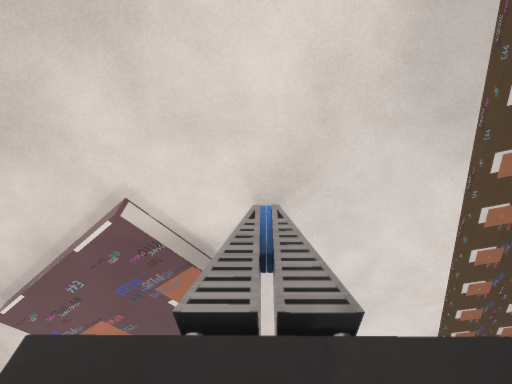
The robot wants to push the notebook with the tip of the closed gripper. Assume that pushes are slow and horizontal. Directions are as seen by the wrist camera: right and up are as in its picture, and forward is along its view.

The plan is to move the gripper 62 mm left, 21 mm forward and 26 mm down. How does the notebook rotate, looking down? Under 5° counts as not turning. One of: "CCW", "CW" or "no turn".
CCW
